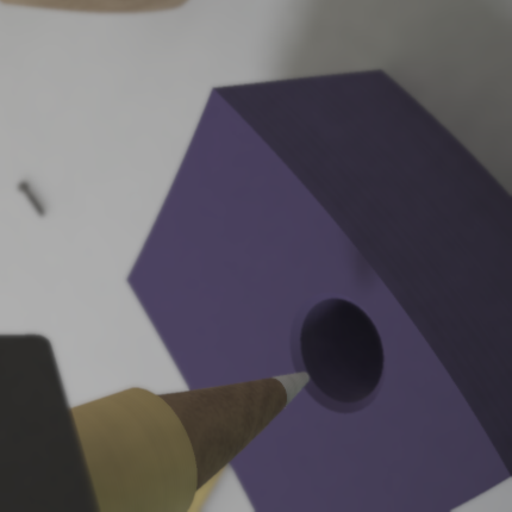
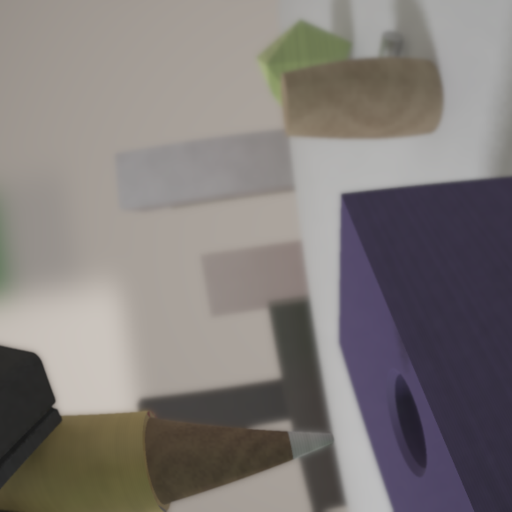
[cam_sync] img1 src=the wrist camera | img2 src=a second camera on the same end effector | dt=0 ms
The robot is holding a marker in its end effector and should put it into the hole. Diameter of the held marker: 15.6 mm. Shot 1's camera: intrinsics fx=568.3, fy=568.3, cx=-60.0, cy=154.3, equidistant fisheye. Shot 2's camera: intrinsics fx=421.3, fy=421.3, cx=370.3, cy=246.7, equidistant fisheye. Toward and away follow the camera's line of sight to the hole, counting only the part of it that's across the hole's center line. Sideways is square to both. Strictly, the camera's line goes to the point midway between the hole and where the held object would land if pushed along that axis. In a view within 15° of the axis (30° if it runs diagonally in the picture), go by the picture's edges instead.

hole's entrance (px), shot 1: (335, 354)
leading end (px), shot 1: (304, 377)
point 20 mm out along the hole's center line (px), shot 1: (244, 405)
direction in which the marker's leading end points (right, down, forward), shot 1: [0.95, -0.09, 0.31]
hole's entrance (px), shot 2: (404, 423)
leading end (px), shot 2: (333, 437)
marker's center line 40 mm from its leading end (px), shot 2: (80, 464)
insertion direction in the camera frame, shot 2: [0.96, -0.14, 0.25]
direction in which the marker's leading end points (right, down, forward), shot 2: [0.95, -0.09, 0.31]
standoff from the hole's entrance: 12 mm
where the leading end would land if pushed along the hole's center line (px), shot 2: (411, 419)
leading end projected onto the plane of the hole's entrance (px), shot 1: (357, 345)

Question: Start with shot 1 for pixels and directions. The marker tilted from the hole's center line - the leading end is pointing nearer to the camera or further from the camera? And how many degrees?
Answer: further, 5°

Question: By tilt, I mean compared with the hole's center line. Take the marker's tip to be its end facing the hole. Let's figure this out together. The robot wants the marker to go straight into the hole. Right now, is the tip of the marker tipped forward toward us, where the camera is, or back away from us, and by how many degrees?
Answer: Back away from us, 5 degrees.

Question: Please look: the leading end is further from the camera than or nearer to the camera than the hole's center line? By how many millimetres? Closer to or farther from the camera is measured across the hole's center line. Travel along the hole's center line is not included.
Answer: nearer, 5 mm

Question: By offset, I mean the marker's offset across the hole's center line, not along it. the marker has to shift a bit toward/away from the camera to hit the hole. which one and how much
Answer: away, 5 mm

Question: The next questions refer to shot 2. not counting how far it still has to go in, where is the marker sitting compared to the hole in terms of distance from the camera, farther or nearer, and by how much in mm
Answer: nearer, 5 mm
